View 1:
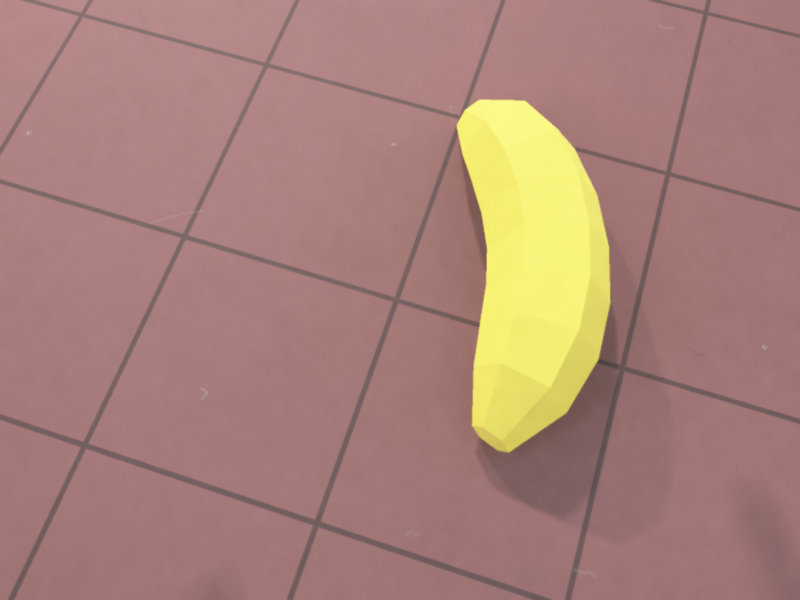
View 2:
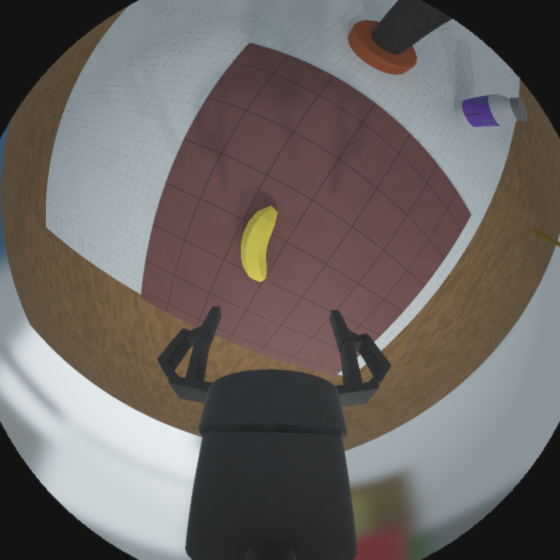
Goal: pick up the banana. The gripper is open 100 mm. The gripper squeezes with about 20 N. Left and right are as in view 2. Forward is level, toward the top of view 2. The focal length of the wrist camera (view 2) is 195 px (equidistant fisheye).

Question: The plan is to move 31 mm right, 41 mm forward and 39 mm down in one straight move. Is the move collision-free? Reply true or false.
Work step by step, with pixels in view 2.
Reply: Path of the gripper's tip: [275, 314] to [307, 255]
Height above the table: 83 mm to 44 mm
Nothing is in the way.
Answer: true
